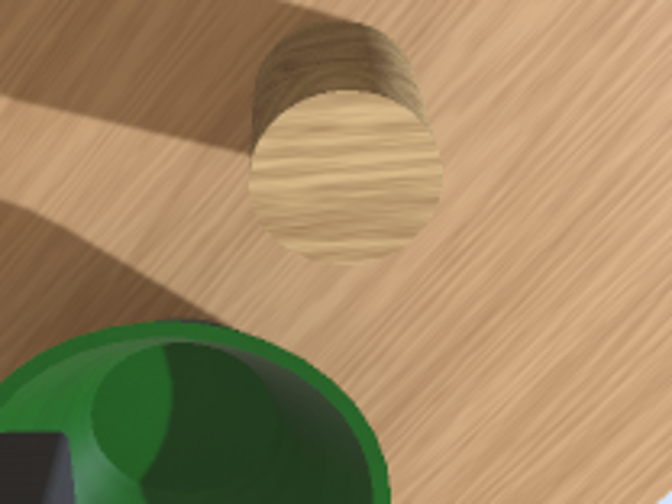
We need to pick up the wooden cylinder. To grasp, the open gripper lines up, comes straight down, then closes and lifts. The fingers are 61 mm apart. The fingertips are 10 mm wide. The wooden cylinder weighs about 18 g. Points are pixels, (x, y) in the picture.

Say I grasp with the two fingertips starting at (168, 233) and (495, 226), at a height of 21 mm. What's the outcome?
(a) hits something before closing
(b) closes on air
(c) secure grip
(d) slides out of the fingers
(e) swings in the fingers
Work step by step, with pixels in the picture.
Way in: clear.
The fingers overlap it by 15 mm from their tips.
They meet a corner or a slope.
That's too steep for friction to hold.
Answer: d
